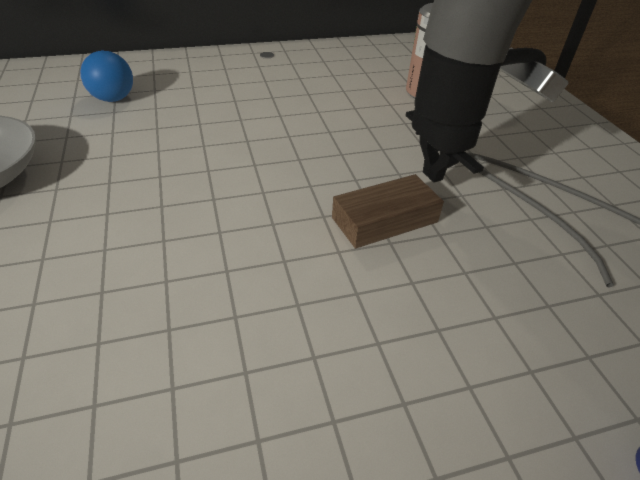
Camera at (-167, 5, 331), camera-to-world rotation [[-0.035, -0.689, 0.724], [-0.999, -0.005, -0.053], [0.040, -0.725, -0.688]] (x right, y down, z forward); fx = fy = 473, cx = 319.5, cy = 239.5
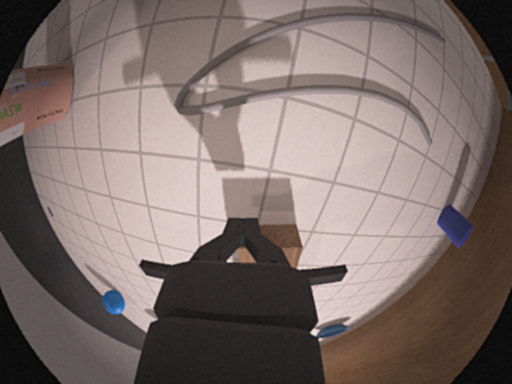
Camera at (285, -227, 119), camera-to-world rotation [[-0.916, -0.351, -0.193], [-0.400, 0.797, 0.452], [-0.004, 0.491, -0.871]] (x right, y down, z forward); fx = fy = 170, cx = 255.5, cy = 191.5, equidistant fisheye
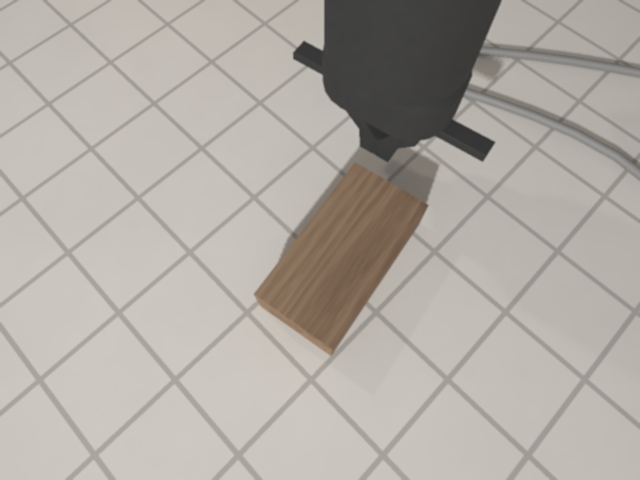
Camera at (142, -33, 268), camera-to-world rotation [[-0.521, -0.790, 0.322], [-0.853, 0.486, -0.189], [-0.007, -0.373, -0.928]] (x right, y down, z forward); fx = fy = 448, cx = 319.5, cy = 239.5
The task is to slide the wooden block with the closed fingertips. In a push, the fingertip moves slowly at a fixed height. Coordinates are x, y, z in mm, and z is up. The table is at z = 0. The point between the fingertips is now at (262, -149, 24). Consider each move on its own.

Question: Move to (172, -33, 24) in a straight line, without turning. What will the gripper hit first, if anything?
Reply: The wooden block

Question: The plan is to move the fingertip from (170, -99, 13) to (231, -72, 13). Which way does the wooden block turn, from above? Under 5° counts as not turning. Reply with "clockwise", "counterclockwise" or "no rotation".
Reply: clockwise

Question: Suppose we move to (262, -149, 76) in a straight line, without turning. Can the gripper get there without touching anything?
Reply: Yes.

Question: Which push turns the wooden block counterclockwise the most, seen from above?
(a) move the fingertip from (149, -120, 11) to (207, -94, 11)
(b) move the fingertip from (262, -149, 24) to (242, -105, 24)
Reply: (b)

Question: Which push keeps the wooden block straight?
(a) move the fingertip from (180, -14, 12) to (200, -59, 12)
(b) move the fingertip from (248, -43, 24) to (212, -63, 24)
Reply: (a)
